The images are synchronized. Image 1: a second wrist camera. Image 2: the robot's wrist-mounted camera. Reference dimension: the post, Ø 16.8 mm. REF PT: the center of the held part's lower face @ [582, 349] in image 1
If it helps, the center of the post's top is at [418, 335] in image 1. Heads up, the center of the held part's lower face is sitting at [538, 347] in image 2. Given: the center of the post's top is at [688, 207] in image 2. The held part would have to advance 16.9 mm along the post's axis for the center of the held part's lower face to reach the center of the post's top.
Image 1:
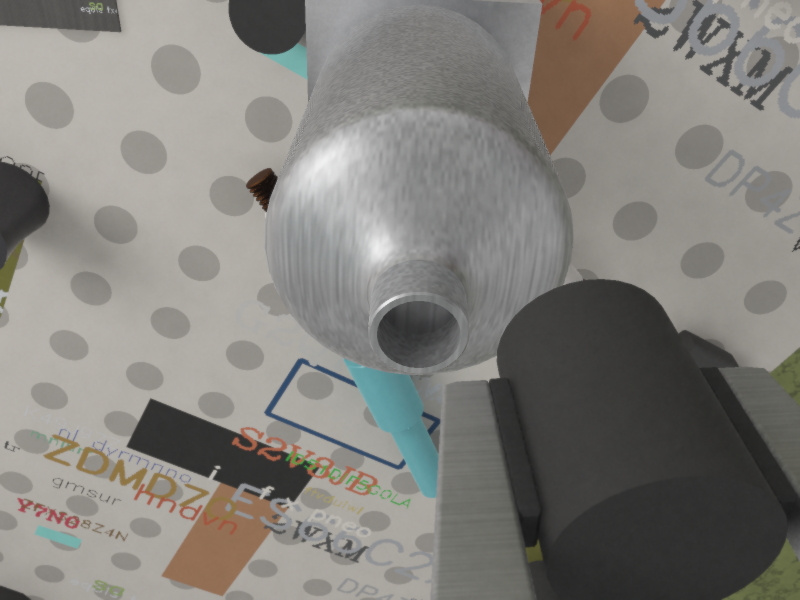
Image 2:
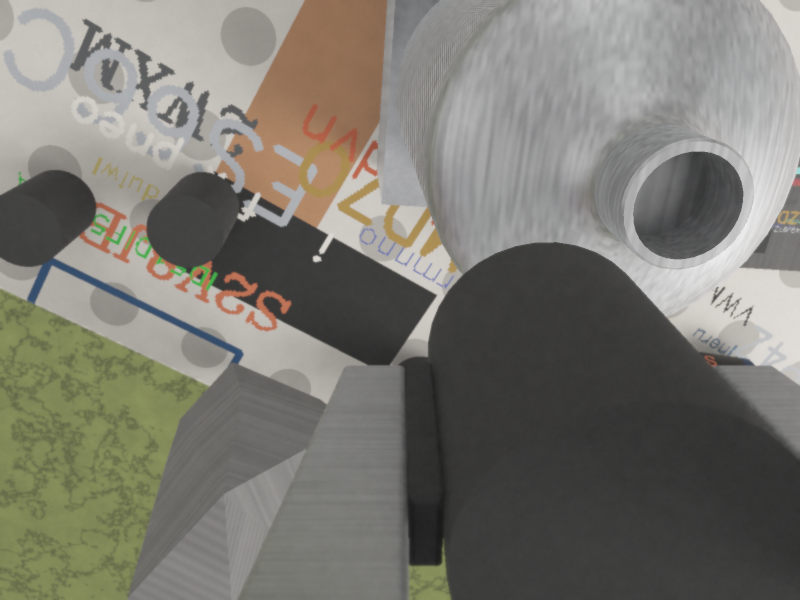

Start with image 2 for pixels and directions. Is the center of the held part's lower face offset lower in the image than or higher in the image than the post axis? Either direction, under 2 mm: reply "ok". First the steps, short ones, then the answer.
Leading end at [538, 347], post at [688, 207]
Gap along the axis ≈ 16.9 mm
Pushed straight on, it lands at [506, 286]
Its miss has a component of 76.2 px toward the bottom of the picture
Scale that way ≈ 7.62 px/mm
Offset = 76.2 / 7.62 = 10.0 mm
So: Lower
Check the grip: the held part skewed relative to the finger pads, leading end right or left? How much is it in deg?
0 deg
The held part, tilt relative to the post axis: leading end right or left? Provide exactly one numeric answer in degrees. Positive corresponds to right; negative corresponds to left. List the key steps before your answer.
Leading end at [538, 347]
30 mm back along its center line: [625, 549]
If it were straight, that would be at [651, 561]
The difference has a component of 27.0 px left
At about 15.19 px/mm, that's 27.0 / 15.19 = 1.8 mm
Its rear end leans asin(1.8 / 30) = 3° that way, so its leading end points right
So: 3
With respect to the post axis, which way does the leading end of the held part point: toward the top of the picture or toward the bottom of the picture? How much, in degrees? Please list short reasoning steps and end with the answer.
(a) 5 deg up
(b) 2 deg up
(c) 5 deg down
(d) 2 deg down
Leading end at [538, 347]
30 mm back along its center line: [625, 549]
If it were straight, that would be at [651, 561]
The difference has a component of 12.2 px toward the top of the picture
At about 12.1 px/mm, that's 12.2 / 12.1 = 1.0 mm
Its rear end leans asin(1.0 / 30) = 2° that way, so its leading end points toward the bottom of the picture
So: d
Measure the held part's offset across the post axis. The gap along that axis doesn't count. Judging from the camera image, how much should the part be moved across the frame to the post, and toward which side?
22.0 mm toward the right
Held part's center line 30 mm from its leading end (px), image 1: [660, 543]
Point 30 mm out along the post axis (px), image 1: [420, 476]
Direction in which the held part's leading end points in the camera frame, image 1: [-0.04, -0.58, 0.81]
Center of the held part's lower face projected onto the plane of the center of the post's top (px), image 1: [560, 281]
